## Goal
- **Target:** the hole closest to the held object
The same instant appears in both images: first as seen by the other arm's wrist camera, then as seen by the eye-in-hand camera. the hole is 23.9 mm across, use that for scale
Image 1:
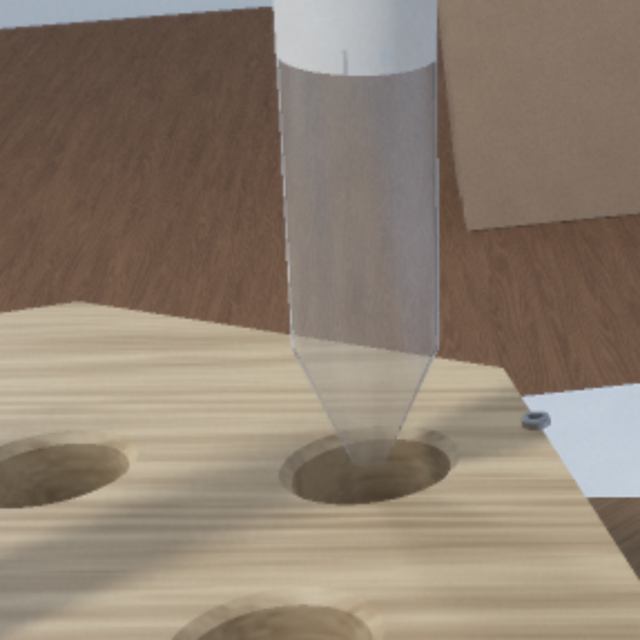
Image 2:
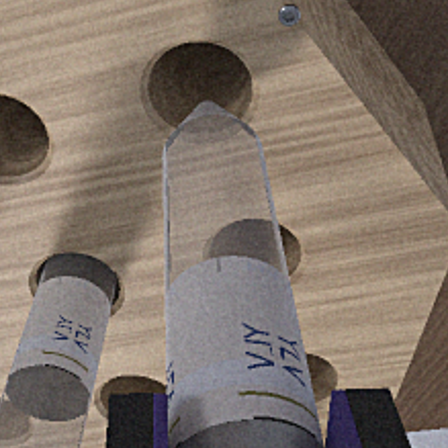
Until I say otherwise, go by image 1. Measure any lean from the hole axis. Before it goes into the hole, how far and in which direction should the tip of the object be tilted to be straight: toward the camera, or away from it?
4° toward the camera
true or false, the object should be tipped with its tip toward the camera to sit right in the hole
true
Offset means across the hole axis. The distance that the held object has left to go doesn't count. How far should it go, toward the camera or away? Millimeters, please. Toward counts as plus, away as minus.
-3.7 mm
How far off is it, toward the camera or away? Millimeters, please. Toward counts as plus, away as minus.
+3.7 mm
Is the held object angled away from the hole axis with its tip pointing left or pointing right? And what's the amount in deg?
left, 6°
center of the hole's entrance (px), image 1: [370, 463]
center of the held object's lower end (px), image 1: [369, 459]
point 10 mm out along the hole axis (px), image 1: [361, 402]
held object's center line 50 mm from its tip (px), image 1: [359, 132]
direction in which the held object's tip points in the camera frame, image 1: [-0.06, 0.88, 0.47]
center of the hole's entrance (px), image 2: [199, 93]
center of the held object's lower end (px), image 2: [207, 110]
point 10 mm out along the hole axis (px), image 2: [196, 116]
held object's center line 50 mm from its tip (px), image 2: [224, 260]
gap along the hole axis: 2.4 mm
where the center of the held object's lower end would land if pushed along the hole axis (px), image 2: [208, 105]
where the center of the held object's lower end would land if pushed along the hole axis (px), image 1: [371, 473]
